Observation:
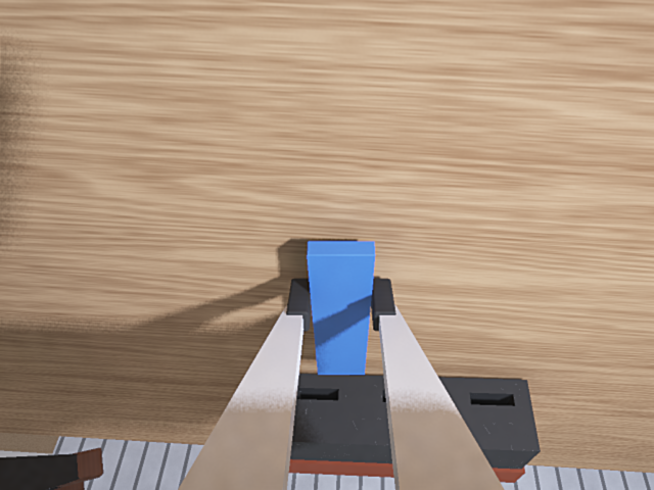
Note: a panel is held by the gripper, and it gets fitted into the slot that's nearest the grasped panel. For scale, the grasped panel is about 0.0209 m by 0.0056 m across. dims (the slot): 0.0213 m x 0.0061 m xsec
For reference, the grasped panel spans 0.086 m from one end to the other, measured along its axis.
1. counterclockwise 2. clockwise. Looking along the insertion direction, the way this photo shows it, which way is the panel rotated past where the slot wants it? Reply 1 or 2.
1

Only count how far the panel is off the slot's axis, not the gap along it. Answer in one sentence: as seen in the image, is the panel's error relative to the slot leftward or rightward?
Its error is rightward.

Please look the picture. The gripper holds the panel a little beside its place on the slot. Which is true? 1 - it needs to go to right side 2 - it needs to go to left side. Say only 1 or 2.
2

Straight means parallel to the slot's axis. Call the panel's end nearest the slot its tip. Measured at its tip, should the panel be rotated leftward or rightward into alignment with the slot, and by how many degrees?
Rightward, 4°

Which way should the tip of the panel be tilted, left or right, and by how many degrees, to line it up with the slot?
Right, 4 degrees

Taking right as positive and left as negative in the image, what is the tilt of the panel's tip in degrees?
-4°

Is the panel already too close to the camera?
Yes
